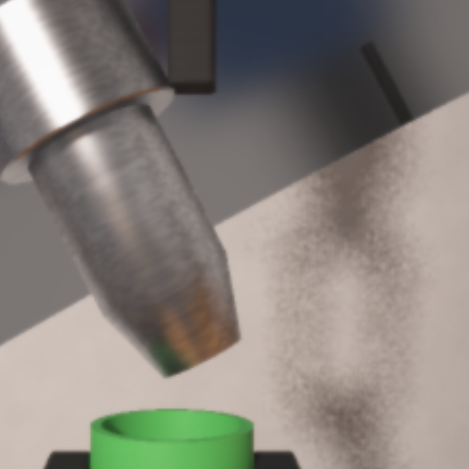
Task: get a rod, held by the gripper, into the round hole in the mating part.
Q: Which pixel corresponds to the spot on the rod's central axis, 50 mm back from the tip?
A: (89, 138)
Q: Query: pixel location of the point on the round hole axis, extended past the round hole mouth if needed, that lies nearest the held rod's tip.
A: (172, 360)
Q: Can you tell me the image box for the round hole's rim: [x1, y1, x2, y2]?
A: [101, 410, 243, 439]
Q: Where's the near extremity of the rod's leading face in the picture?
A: (202, 362)
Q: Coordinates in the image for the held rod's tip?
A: (202, 357)
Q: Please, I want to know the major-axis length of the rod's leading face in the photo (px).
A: 87 px
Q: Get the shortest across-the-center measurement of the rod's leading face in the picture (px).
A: 9 px
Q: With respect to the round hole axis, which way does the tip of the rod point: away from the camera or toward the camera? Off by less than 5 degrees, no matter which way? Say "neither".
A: neither
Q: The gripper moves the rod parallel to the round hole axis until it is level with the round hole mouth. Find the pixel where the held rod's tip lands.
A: (201, 419)
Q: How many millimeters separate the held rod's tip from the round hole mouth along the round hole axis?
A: 12.6 mm
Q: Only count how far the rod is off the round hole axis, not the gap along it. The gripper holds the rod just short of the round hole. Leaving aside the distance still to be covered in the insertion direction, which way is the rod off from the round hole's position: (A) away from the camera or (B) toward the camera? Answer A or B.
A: A
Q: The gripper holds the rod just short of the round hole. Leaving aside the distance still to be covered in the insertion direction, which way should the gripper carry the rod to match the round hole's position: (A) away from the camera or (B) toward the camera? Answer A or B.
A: B
